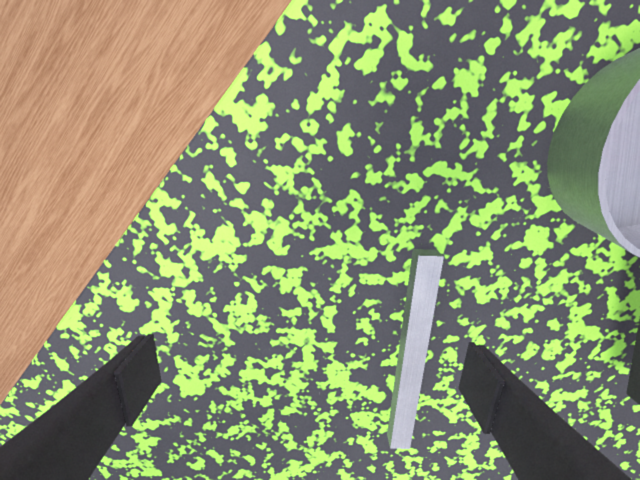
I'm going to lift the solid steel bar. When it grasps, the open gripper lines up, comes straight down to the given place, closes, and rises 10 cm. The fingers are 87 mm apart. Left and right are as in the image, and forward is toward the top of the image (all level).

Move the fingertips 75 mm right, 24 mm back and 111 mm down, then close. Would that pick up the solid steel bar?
No.

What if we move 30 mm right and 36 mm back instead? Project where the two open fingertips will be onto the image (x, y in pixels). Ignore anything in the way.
[271, 450] and [537, 455]

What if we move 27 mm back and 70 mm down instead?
[234, 307] and [395, 312]

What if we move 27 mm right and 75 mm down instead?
[283, 258] and [449, 263]

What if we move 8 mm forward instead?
[153, 333] and [467, 341]

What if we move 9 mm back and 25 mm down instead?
[196, 331] and [428, 337]

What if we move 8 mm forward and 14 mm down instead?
[176, 305] and [446, 312]

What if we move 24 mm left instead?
[73, 357] and [379, 365]

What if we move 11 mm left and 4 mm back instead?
[123, 368] and [424, 376]
